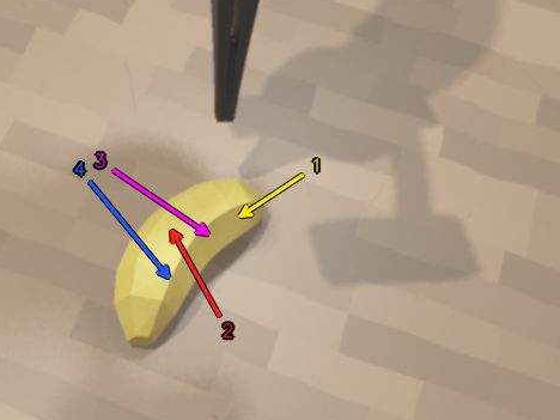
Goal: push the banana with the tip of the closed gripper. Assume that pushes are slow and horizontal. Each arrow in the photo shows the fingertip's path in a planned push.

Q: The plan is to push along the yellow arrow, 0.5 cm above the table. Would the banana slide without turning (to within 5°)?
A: Yes
